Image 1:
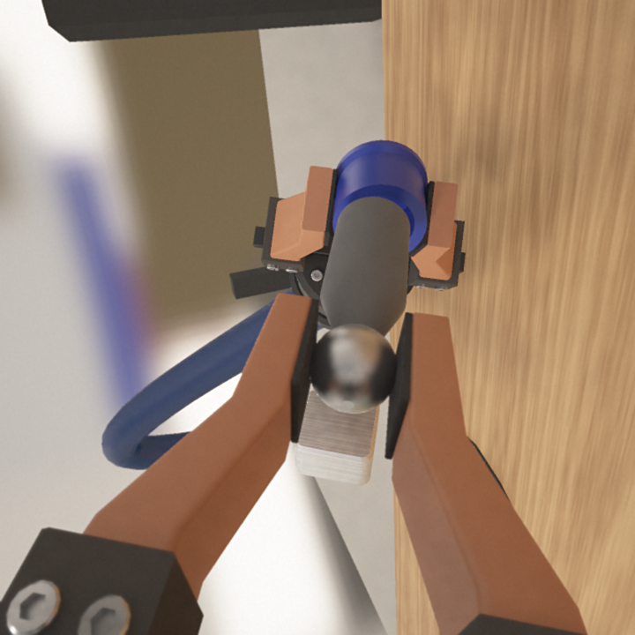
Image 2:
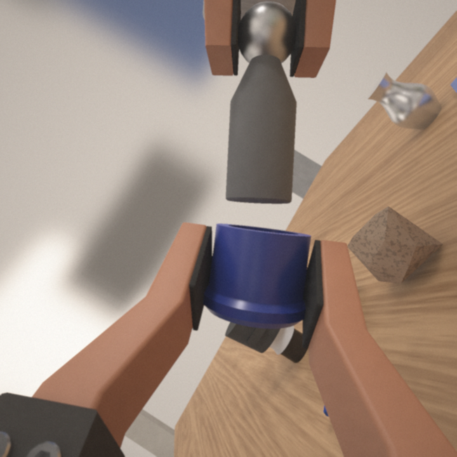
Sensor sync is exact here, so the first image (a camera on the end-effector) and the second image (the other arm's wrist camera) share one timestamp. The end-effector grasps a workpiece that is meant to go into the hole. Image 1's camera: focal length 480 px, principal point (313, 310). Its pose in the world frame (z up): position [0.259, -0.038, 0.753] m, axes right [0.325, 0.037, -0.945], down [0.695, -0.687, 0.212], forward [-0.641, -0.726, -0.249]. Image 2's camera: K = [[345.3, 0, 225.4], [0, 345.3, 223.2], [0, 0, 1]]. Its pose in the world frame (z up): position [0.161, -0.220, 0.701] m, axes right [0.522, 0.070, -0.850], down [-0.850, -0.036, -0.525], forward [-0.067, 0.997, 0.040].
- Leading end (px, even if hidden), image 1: (373, 227)
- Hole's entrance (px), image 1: (379, 225)
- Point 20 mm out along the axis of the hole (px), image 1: (379, 271)
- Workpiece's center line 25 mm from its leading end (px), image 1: (364, 288)
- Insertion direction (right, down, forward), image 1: [0.10, -0.72, 0.69]
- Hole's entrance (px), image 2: (263, 229)
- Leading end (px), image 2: (258, 201)
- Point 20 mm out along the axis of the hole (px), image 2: (271, 159)
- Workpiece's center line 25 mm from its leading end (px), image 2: (262, 117)
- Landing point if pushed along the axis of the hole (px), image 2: (254, 227)
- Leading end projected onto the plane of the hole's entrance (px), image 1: (373, 211)

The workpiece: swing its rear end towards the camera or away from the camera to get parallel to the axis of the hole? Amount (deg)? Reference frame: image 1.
2 degrees away

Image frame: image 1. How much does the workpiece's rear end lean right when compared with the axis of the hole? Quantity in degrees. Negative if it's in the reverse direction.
-4

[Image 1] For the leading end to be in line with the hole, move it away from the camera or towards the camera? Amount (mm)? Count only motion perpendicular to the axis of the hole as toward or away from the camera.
5 mm away

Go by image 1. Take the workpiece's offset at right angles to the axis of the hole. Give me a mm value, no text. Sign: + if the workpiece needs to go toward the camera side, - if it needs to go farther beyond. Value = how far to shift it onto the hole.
-5

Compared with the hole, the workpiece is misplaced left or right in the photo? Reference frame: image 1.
Left

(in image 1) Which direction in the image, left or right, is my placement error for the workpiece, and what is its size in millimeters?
Left, 2 mm

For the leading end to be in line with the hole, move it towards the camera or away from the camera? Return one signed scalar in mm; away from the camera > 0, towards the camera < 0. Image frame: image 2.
-5

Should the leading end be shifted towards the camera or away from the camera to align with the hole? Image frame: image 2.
Towards
